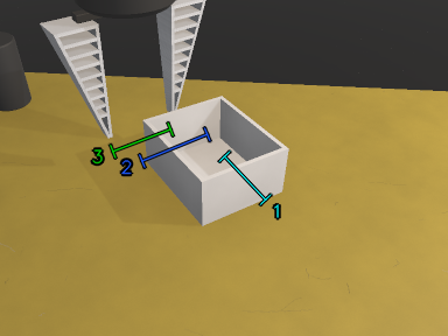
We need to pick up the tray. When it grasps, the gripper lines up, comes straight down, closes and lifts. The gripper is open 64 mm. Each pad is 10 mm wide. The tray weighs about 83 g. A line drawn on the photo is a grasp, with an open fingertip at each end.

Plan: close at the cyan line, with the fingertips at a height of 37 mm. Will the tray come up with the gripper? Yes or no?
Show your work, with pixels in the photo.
Open fingertips: (224, 156) and (265, 199)
Way in: clear.
The fingers overlap it by 11 mm from their tips.
Width at the pads: 4 mm
Once gripped, the pads press on it head-on.
Weight: about 83 g
Center of mass: (212, 161), 50 mm horizontally from the middle of where it's gripped
The pads can hold that.
Answer: Yes
